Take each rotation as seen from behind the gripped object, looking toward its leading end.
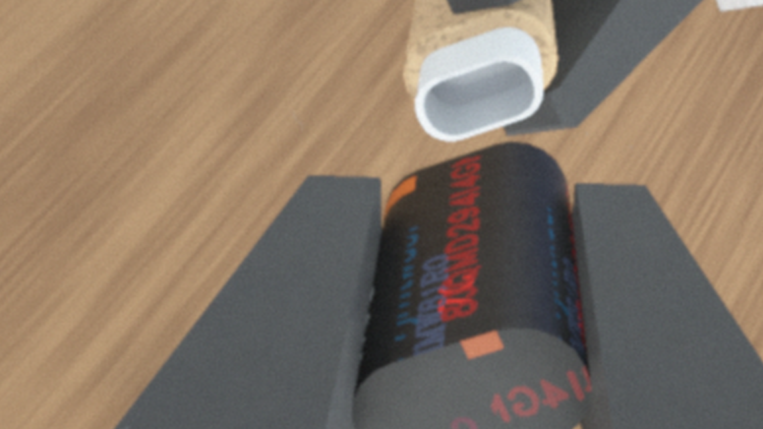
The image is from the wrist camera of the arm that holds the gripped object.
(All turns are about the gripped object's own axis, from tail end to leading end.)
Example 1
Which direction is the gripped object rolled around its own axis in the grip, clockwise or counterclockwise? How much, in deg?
22 deg counterclockwise
